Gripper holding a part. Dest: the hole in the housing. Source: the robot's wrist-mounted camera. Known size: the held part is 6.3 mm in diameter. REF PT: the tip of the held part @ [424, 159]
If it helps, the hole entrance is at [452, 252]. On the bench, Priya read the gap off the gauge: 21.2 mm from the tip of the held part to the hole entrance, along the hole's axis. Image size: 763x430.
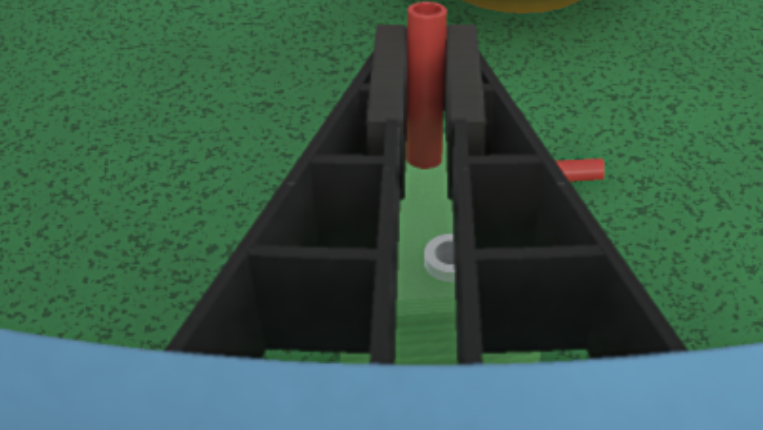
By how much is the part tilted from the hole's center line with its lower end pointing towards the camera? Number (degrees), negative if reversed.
6.7
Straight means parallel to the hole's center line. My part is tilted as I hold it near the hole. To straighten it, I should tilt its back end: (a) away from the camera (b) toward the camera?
b
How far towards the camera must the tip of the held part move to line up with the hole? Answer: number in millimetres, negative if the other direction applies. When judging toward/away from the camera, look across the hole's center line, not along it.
2.0
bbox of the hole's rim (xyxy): [434, 240, 469, 264]
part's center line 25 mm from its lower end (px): [426, 28]
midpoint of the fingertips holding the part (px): [426, 63]
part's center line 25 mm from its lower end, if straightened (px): [424, 36]
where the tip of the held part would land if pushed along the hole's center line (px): [424, 244]
